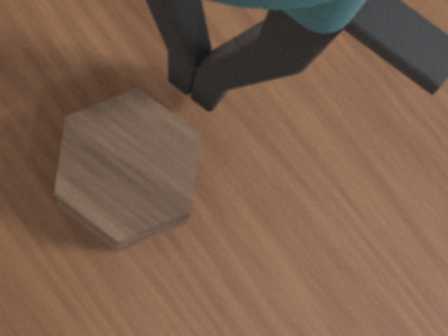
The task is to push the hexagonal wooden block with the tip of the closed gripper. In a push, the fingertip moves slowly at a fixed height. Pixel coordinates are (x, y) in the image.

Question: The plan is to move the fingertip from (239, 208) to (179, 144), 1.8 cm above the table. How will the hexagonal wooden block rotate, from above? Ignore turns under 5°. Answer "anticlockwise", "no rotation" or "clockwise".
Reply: anticlockwise
